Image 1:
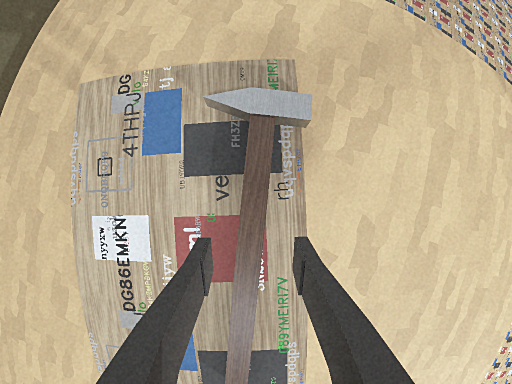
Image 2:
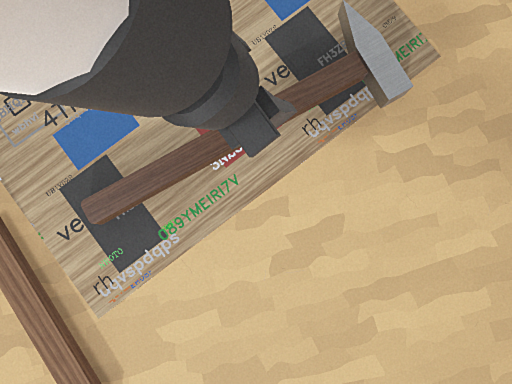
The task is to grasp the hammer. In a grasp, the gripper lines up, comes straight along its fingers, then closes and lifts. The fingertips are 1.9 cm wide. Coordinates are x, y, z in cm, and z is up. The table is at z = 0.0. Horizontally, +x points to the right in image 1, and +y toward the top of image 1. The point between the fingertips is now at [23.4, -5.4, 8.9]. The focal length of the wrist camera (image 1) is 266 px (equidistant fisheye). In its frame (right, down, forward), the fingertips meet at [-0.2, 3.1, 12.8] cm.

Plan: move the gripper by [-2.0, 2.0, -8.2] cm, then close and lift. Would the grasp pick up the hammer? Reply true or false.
false

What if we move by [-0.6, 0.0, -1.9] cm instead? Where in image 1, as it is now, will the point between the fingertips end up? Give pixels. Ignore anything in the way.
[242, 247]

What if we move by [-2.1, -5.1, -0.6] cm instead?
[214, 338]

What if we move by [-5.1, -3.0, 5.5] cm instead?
[108, 358]

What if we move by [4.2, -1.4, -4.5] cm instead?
[314, 260]

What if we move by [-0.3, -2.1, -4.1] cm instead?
[248, 274]

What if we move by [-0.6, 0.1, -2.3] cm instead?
[243, 245]

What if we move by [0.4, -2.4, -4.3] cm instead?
[259, 277]

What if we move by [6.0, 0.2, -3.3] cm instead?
[347, 238]
